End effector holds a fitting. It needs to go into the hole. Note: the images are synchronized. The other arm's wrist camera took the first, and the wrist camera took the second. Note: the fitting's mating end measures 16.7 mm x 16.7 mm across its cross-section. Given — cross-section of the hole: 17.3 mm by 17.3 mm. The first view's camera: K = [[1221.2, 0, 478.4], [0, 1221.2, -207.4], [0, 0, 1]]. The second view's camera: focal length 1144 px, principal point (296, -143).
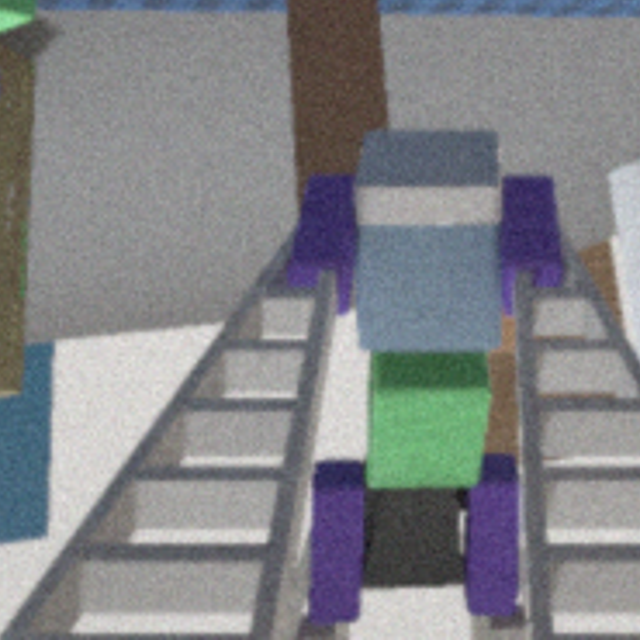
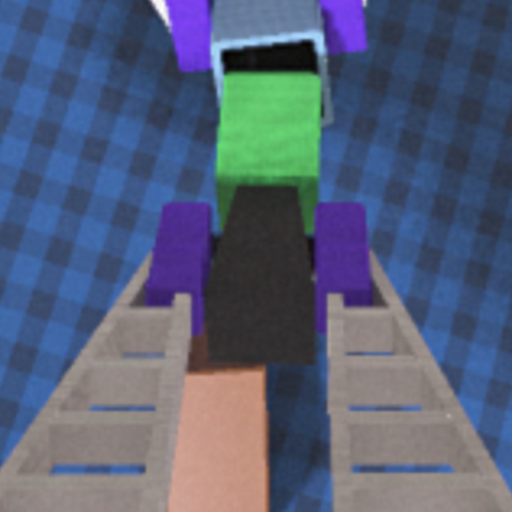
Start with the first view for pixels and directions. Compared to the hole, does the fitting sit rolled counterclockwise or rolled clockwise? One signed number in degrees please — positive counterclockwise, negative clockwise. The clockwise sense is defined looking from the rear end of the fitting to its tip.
-6
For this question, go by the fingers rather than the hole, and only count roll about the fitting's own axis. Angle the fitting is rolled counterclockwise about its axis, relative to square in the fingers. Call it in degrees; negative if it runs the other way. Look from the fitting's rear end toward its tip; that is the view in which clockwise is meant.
0
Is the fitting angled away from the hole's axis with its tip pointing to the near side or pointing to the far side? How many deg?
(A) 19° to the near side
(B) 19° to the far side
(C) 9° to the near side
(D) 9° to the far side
A
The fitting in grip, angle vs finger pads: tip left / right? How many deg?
1° right
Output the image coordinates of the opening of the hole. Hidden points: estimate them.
(431, 311)
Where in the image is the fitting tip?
(431, 342)
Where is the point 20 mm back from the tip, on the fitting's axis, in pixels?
(420, 434)
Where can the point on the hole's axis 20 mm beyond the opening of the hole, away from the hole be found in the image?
(432, 437)
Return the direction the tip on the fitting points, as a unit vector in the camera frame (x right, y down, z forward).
[0.10, -0.90, -0.42]
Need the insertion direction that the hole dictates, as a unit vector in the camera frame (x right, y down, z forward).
[0.00, -0.99, -0.11]
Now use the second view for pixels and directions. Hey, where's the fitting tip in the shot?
(273, 101)
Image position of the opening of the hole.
(272, 84)
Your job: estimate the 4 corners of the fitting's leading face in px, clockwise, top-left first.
(226, 72), (318, 74), (317, 129), (230, 127)
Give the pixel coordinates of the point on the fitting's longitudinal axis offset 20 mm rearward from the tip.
(268, 202)
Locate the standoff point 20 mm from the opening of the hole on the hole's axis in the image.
(274, 153)
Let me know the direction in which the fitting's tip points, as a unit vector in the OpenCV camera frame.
[0.03, -0.66, 0.75]
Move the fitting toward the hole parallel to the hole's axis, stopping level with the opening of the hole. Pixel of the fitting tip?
(272, 85)
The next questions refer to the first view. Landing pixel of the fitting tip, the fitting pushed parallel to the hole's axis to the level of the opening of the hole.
(431, 311)
